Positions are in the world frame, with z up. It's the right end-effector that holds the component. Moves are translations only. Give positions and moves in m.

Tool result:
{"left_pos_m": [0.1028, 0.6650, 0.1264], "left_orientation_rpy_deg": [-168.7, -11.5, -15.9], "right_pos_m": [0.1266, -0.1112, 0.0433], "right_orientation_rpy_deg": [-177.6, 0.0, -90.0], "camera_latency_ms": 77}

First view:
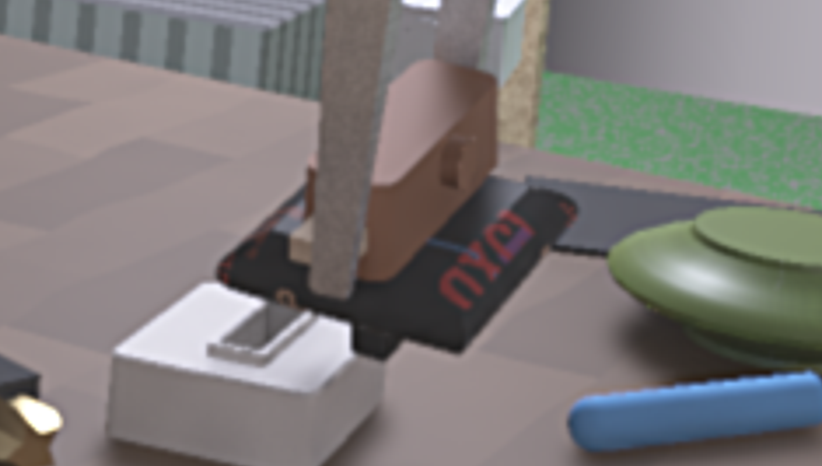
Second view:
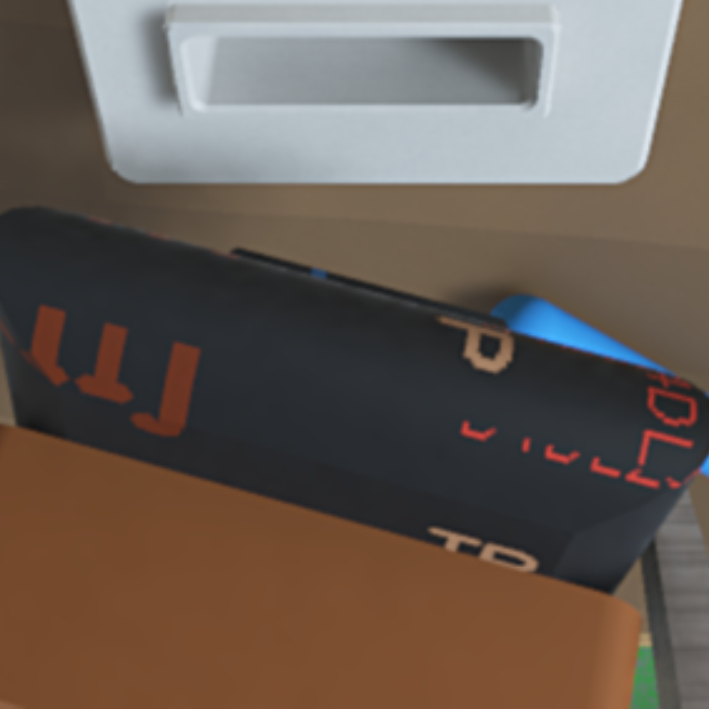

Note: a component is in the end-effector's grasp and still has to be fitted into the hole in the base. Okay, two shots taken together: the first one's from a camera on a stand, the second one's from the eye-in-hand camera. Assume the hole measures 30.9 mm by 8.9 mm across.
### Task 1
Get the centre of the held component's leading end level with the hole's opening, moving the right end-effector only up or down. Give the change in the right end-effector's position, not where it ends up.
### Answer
[0.0000, 0.0000, -0.0053]
